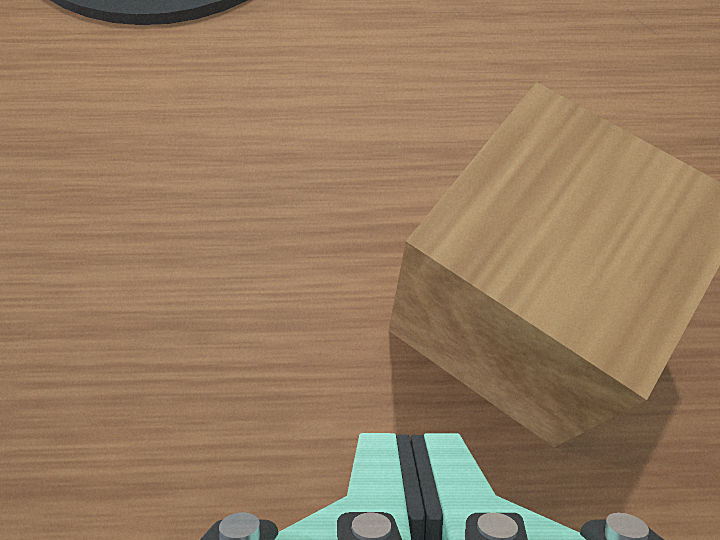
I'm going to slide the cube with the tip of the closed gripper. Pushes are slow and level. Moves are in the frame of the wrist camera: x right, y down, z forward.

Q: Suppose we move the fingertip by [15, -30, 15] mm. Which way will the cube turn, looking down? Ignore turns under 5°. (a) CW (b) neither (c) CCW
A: a

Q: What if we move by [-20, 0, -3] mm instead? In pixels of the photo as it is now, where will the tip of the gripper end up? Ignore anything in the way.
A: [280, 482]
